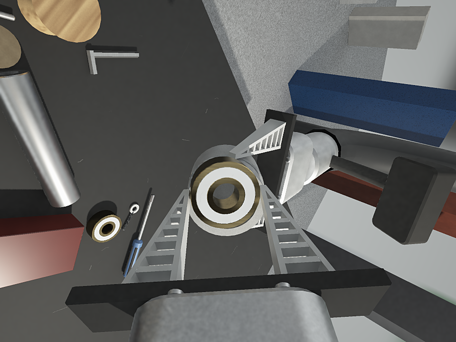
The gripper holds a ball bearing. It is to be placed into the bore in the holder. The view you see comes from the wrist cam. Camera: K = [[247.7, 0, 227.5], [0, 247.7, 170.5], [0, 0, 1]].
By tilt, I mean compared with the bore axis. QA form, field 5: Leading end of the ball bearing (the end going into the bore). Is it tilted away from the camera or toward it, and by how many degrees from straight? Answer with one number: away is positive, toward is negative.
7°
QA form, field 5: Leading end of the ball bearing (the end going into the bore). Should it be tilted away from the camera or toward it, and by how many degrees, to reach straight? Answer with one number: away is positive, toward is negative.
-7°
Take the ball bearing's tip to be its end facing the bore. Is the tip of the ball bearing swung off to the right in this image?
No.
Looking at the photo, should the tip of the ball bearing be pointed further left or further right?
It should be pointed further right.
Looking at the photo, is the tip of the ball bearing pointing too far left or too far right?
It's pointing too far left.
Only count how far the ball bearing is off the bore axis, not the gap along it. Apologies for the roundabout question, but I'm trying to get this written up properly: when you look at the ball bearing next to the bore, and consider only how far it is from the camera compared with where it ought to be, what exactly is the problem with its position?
It's too close to the camera
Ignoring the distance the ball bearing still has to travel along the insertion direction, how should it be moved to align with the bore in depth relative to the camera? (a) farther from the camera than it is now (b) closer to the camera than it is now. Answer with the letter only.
a
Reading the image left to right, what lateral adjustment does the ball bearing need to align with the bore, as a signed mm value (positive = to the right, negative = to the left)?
+2 mm
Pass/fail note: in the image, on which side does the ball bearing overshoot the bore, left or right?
Left
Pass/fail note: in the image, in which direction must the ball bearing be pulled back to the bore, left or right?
Right
